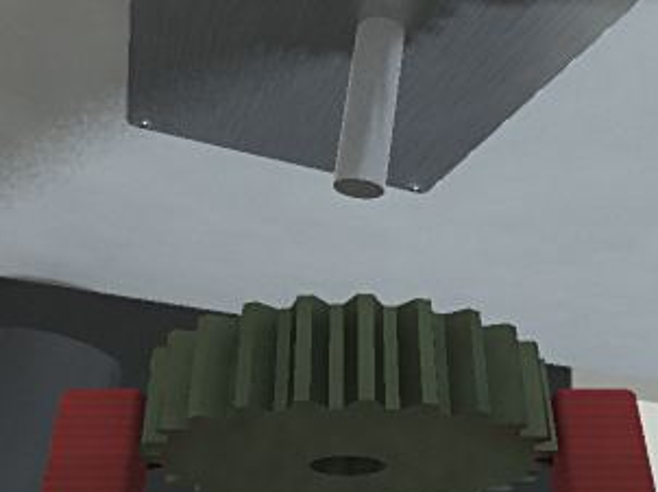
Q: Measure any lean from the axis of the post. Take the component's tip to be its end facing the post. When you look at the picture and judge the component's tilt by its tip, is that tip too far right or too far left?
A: The tip is too far left.
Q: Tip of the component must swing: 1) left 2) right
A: 2
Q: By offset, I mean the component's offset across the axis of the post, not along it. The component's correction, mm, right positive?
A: -2.4 mm
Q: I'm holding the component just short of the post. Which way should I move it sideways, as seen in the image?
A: Left.
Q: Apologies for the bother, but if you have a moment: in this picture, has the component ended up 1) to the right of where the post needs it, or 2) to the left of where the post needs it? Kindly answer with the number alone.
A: 1
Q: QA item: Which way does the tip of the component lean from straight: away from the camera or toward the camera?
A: The tip leans 11.6° away from the camera.
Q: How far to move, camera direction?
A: 25.1 mm away from the camera.
